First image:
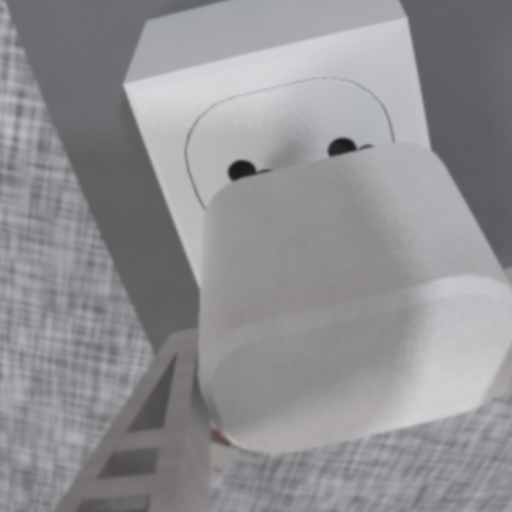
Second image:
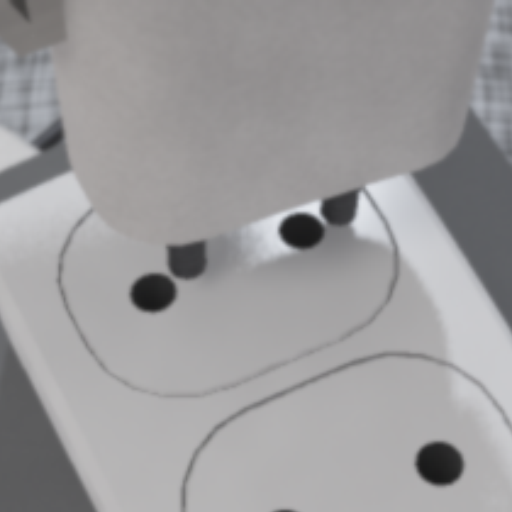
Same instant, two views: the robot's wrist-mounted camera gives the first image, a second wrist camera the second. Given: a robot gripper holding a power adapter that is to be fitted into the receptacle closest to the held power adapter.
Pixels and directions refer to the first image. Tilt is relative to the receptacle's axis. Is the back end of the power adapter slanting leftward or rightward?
It slants rightward.
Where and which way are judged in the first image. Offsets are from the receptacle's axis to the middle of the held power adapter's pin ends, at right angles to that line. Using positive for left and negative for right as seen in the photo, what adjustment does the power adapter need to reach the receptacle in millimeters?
+4.3 mm
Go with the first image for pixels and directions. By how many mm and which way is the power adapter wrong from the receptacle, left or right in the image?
4.3 mm right
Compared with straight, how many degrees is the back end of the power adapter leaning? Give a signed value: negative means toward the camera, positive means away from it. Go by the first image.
-4°
